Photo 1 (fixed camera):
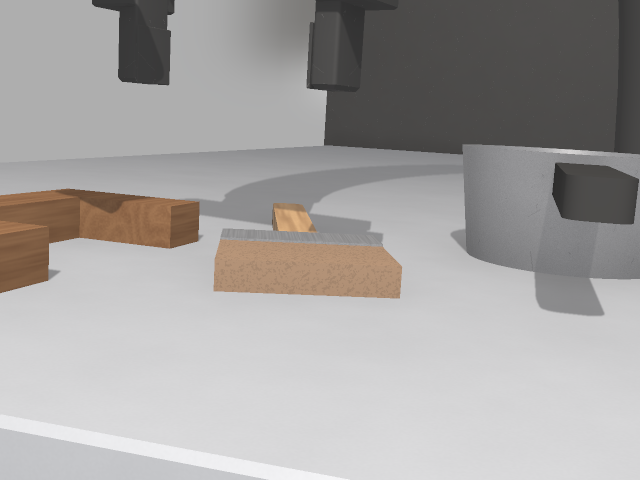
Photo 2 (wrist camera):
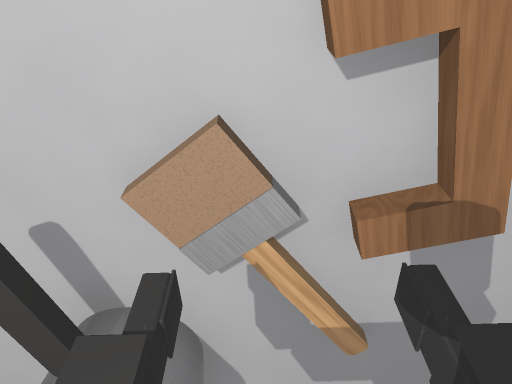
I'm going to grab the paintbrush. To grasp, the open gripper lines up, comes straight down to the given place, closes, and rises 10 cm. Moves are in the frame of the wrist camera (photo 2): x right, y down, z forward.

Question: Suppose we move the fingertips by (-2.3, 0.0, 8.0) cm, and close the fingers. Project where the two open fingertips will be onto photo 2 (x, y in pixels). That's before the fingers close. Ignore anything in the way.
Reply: (169, 254) and (310, 249)

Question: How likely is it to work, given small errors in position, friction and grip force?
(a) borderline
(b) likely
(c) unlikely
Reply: b

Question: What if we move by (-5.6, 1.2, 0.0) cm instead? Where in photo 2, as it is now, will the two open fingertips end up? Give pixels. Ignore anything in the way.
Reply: (38, 317) and (255, 310)

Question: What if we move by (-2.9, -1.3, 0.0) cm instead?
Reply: (105, 255) and (322, 248)

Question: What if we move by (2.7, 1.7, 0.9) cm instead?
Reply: (249, 321) and (454, 315)

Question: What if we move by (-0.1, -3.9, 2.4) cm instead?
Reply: (188, 189) and (376, 183)

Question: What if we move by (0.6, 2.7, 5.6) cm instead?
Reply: (211, 310) and (369, 305)

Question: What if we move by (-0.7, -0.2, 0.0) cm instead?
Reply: (160, 282) and (379, 276)

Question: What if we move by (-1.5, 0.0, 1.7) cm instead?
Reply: (153, 278) and (349, 272)

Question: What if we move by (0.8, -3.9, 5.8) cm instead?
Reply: (215, 190) and (372, 185)
